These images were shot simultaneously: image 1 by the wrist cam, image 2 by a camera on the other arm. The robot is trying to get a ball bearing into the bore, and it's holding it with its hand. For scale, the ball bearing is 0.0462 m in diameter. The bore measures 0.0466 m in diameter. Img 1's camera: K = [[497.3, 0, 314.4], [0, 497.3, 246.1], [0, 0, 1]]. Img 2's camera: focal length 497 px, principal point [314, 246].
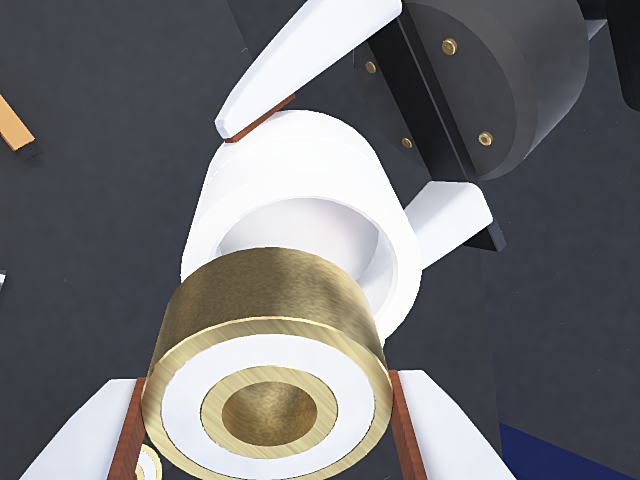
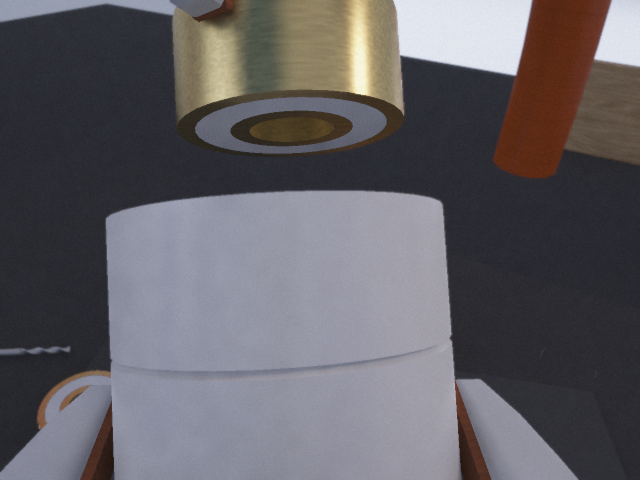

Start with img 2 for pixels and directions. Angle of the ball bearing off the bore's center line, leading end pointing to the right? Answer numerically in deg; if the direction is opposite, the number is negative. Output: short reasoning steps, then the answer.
Leading end at [291, 130]
20 mm back along its center line: [286, 36]
If it were straight, that would be at [286, 36]
The difference has a component of 0.2 px to the left
At about 4.76 px/mm, that's 0.2 / 4.76 = 0.0 mm
Its rear end leans asin(0.0 / 20) = 0° that way
Answer: 0
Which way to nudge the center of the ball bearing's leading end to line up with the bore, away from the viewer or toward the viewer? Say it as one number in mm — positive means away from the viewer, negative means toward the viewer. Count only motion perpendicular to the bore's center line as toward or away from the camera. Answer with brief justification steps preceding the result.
Img 2: leading end at [291, 130], bore at [278, 218]
Img 1: leading end at [270, 336], bore at [303, 282]
Let g be the gap along the axis, d the offset away from img 2's camera, and s the offset to the right in img 2
s ≈ 3.6 mm
In img 2 it looks 18.1 mm out along the axis: 0.99 g - 0.11 d = 18.1
In img 1 it looks -8.3 mm across the axis (right is positive): -0.9 d - 0.44 s = -8.3
Solving: g = 19.1 mm, d = 7.5 mm
Answer: -7.5
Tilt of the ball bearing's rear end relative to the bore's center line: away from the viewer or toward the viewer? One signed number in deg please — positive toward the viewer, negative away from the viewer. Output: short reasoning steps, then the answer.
Leading end at [291, 130]
20 mm back along its center line: [286, 36]
If it were straight, that would be at [286, 36]
The difference has a component of 0.1 px toward the viewer
At about 2.26 px/mm, that's 0.1 / 2.26 = 0.0 mm
Its rear end leans asin(0.0 / 20) = 0° that way
Answer: 0
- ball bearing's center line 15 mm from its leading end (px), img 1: [270, 387]
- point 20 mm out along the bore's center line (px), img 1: [307, 335]
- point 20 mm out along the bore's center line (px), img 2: [273, 115]
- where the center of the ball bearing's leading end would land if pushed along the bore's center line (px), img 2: [296, 221]
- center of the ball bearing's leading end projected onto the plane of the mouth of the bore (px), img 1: [270, 285]
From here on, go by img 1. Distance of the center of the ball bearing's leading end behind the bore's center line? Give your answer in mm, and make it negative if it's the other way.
0.5
